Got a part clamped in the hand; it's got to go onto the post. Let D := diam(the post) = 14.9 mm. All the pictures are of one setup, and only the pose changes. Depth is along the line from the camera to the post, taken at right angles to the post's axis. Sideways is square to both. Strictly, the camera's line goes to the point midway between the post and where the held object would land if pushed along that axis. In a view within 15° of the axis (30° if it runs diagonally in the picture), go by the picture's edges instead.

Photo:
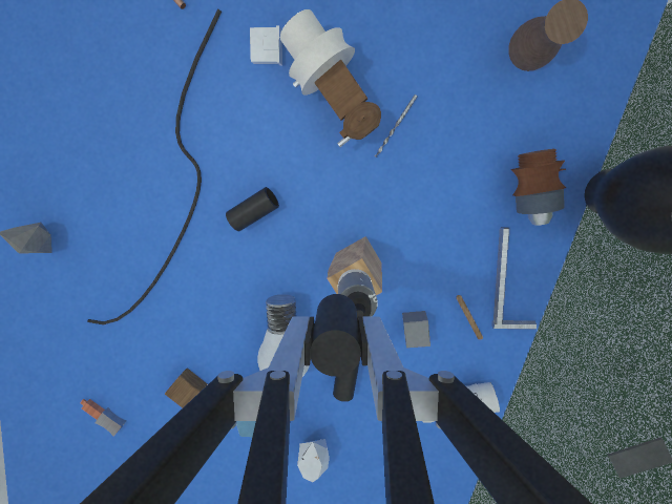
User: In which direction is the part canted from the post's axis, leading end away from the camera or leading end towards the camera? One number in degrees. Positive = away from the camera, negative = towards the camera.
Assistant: -2

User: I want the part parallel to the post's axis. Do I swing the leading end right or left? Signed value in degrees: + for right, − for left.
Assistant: -1

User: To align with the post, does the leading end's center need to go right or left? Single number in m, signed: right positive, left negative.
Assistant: +0.0115

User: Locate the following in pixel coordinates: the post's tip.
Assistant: (359, 314)

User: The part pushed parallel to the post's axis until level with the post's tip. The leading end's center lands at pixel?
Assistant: (336, 306)

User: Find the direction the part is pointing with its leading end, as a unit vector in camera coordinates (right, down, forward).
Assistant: [0.02, -0.23, 0.97]

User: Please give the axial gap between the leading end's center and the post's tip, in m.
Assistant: 0.0090 m

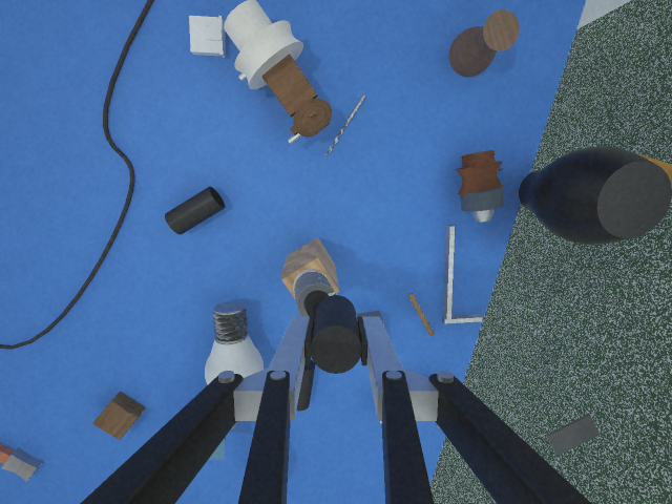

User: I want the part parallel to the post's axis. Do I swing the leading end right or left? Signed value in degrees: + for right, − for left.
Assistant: -9

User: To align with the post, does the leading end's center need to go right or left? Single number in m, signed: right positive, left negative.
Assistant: -0.0067

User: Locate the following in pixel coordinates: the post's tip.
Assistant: (320, 312)

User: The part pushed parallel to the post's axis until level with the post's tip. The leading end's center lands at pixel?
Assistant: (335, 312)

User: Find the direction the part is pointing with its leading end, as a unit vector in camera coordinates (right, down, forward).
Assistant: [0.00, -0.17, 0.99]

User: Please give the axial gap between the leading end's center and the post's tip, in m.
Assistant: 0.0022 m

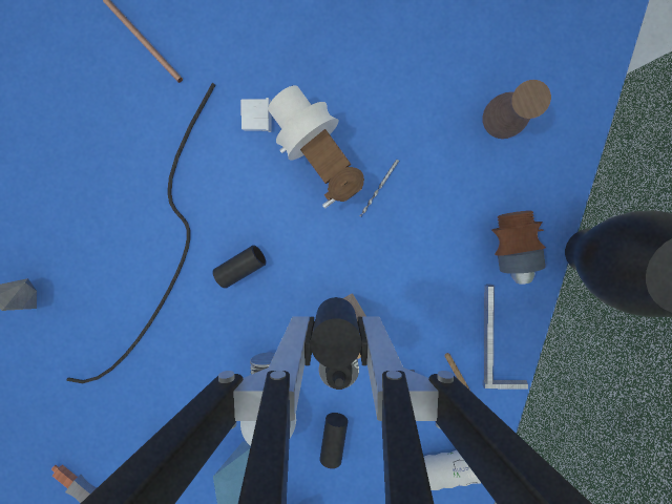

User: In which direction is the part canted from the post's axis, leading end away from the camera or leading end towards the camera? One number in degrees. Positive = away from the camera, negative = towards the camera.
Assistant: 0

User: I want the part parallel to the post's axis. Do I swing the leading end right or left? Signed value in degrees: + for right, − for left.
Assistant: 0

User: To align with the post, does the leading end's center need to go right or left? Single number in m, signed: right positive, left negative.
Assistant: +0.0012

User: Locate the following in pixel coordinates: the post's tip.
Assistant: (339, 382)

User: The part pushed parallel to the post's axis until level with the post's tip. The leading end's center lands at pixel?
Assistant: (335, 315)

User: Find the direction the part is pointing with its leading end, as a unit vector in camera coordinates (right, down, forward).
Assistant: [0.00, -0.07, 1.00]

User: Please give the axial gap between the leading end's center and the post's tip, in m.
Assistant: 0.0022 m

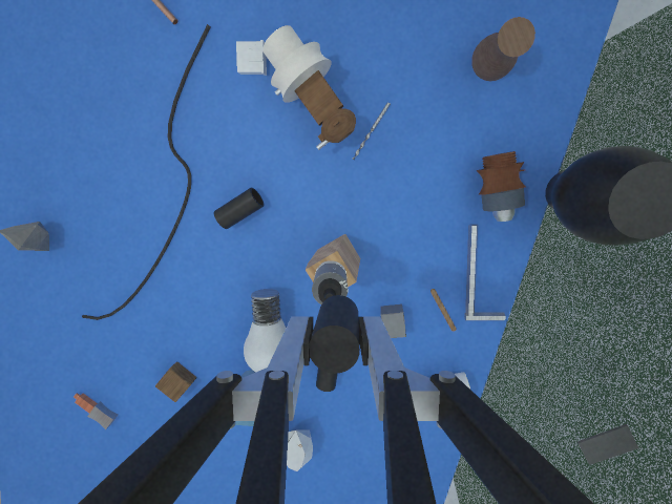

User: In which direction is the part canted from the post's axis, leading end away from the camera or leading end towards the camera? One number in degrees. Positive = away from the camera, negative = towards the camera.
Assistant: 0

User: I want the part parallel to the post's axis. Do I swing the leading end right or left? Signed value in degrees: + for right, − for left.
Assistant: -3

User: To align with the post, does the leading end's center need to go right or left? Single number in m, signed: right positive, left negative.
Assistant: -0.0052

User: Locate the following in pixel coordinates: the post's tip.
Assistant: (329, 297)

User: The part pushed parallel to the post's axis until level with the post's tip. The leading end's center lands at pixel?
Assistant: (338, 297)

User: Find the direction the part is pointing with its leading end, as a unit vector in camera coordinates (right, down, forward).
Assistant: [0.05, -0.17, 0.98]

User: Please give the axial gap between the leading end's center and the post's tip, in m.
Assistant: 0.0288 m

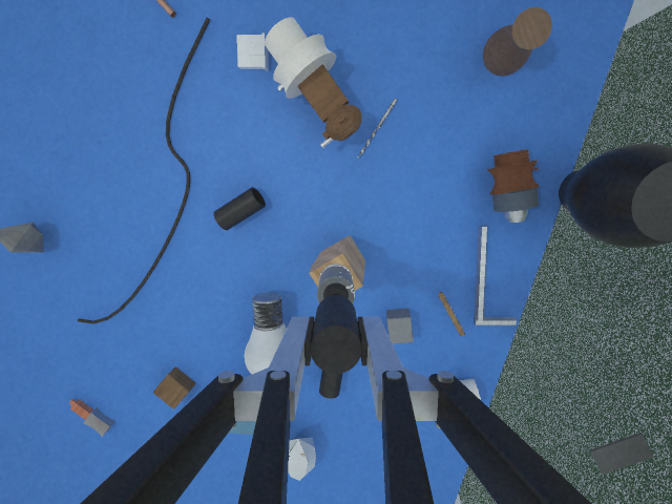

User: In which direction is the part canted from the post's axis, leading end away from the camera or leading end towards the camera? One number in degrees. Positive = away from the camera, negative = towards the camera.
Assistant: 0

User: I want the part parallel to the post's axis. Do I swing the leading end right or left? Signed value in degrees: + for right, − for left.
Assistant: 0

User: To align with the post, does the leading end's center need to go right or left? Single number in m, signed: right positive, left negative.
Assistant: 0.0000

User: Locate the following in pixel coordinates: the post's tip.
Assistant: (336, 303)

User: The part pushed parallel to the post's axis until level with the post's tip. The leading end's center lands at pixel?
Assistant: (336, 303)

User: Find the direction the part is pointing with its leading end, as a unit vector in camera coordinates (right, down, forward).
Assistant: [0.00, -0.17, 0.99]

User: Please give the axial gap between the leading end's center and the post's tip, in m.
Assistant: 0.0171 m

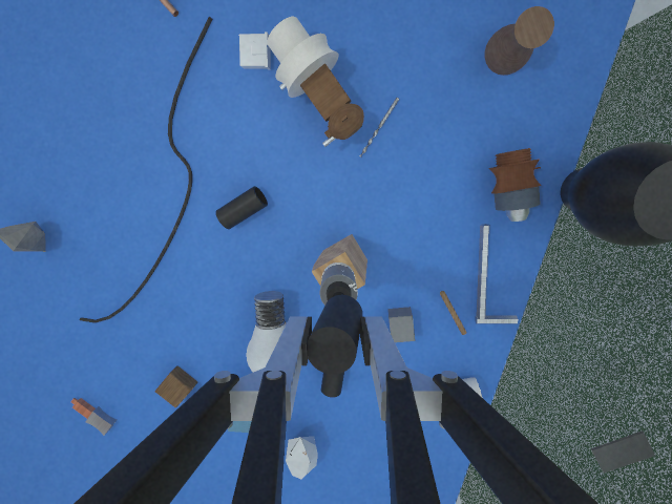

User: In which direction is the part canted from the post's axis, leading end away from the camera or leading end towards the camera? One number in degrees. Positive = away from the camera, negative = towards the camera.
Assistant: -1

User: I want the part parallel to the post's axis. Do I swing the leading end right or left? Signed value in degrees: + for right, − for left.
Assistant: -8

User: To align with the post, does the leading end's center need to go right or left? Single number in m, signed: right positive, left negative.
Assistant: -0.0018

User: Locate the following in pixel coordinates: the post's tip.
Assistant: (339, 301)

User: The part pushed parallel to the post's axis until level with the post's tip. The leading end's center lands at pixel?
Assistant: (342, 302)

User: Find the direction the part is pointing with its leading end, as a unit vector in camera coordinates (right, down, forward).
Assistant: [0.13, -0.19, 0.97]

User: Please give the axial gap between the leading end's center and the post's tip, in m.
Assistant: 0.0180 m

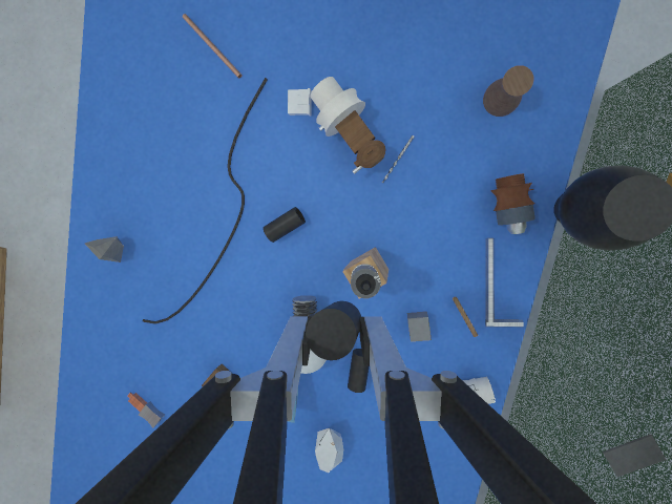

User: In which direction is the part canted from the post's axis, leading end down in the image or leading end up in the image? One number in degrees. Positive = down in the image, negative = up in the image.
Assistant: +7

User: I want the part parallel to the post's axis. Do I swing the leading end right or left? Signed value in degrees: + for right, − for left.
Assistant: -4

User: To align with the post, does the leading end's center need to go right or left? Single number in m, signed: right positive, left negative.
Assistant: +0.0136

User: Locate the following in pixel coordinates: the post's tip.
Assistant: (366, 286)

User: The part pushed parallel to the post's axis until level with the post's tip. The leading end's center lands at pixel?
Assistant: (346, 295)

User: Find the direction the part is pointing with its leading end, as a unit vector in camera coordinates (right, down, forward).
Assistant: [0.13, 0.07, 0.99]

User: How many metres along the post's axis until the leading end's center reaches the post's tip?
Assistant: Unclear from nearly end-on: probably 0.0620 to 0.0880 m. A side view would settle it.

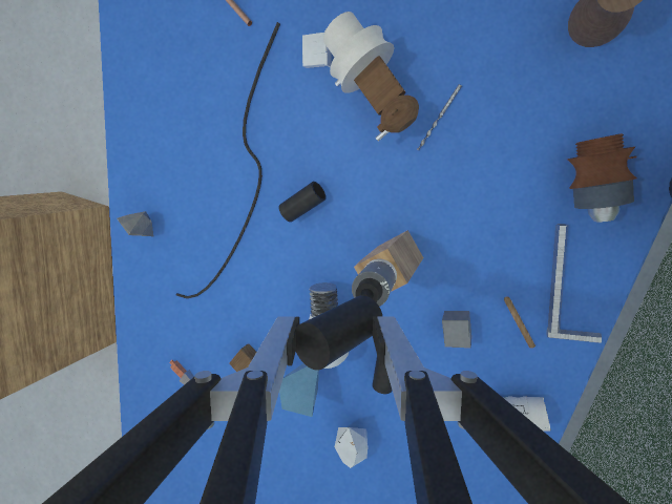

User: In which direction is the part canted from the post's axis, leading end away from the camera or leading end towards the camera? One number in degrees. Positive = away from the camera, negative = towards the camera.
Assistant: -12

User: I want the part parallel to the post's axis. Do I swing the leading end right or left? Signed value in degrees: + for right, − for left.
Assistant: -18

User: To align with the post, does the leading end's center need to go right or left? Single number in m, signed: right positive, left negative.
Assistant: -0.0050

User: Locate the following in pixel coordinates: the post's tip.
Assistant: (364, 298)

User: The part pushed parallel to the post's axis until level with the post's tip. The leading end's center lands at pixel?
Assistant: (373, 302)

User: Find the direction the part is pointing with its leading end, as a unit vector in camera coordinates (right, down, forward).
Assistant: [0.62, -0.18, 0.77]

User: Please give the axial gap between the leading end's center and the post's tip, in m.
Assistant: 0.0200 m
